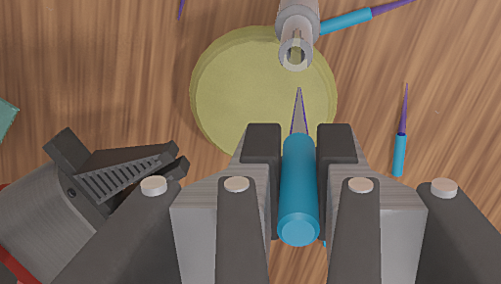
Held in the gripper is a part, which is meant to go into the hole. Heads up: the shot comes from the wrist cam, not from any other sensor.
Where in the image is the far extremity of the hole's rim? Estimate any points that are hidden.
[295, 64]

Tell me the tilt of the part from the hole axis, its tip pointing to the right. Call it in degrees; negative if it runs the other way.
-1

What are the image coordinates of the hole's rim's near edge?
[296, 46]

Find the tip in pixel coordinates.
[299, 88]

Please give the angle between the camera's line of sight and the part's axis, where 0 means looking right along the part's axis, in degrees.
21 degrees

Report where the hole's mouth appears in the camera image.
[295, 55]

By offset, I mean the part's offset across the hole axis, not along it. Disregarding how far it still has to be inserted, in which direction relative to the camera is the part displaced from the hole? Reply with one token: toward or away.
toward

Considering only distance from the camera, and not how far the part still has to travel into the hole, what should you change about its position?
Move it farther from the camera

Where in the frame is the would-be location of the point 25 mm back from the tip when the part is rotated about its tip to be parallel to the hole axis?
[298, 120]

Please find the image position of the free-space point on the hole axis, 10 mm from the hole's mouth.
[295, 63]

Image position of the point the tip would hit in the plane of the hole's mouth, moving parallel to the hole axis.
[300, 49]

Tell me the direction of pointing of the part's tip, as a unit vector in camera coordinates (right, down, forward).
[0.01, -0.51, 0.86]

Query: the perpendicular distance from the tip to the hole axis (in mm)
3.4 mm
